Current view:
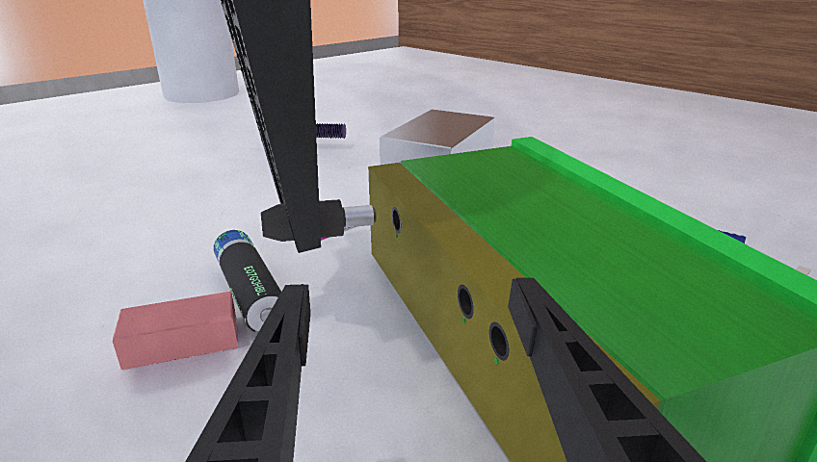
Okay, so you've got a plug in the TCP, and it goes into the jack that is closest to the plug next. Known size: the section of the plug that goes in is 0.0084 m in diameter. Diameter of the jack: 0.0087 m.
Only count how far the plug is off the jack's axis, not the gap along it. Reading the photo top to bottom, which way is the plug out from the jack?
Toward the top
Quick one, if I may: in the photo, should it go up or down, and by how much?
Down, 4 mm
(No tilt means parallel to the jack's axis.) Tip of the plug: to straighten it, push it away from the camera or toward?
Away
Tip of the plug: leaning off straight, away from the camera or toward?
Toward
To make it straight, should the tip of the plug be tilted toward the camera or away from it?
The tip should be tilted 3.9° away from the camera.
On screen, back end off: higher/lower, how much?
Higher, 4.4°
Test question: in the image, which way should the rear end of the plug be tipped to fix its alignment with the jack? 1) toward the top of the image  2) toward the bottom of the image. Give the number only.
2
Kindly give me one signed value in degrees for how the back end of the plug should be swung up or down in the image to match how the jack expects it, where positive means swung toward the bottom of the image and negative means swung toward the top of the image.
+4.4°
